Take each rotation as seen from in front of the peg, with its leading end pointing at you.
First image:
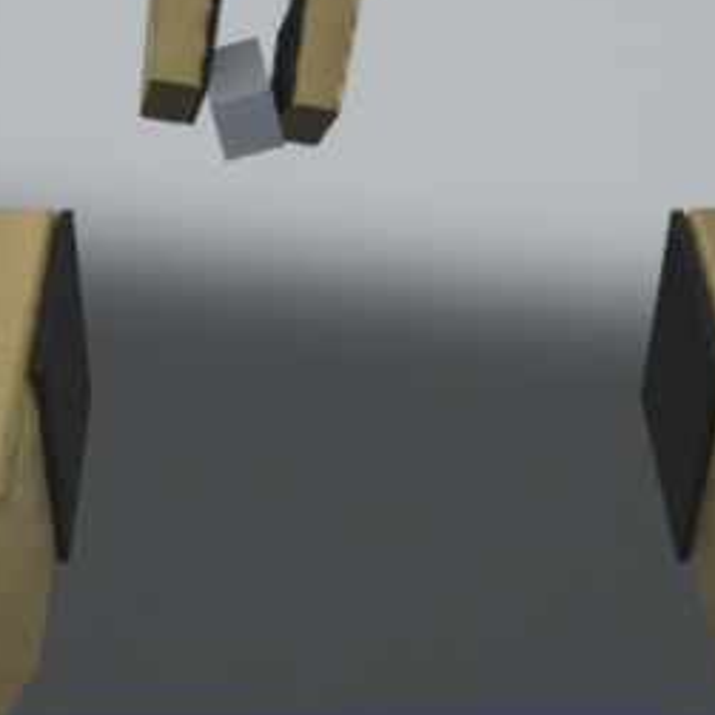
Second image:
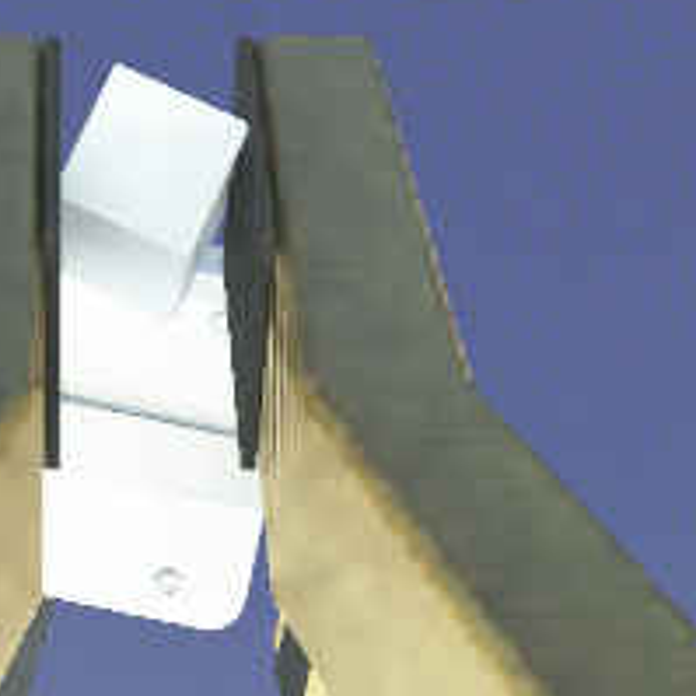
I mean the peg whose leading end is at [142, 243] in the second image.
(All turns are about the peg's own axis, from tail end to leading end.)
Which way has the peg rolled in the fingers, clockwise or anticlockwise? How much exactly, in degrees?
anticlockwise, 25°
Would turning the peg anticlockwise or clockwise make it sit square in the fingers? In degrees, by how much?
clockwise, 25°
